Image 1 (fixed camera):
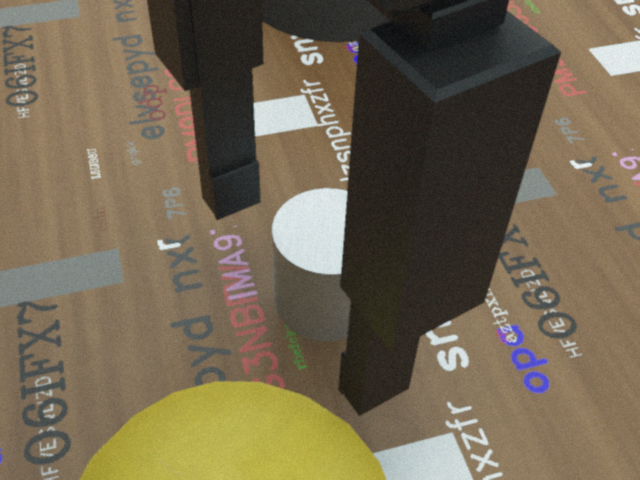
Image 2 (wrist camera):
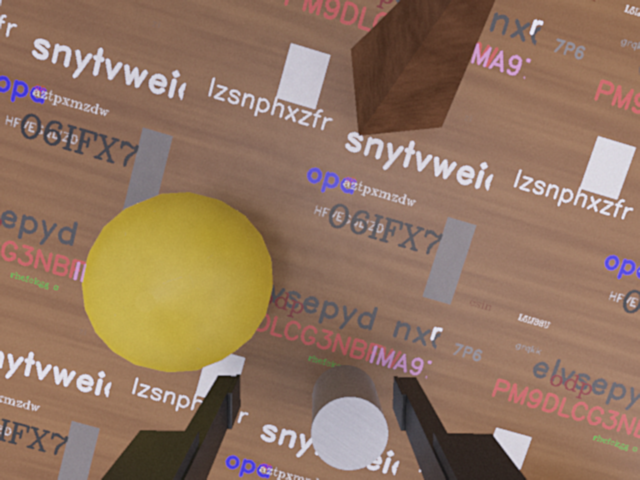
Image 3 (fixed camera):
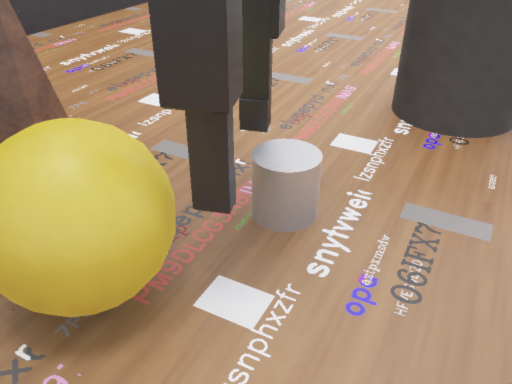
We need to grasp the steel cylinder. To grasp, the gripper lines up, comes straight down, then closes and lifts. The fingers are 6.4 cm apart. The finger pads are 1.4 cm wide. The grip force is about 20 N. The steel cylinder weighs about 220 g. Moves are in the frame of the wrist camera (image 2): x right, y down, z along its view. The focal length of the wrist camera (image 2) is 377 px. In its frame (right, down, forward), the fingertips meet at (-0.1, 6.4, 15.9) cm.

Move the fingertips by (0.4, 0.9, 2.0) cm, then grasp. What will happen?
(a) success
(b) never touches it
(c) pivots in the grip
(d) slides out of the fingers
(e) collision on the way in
a
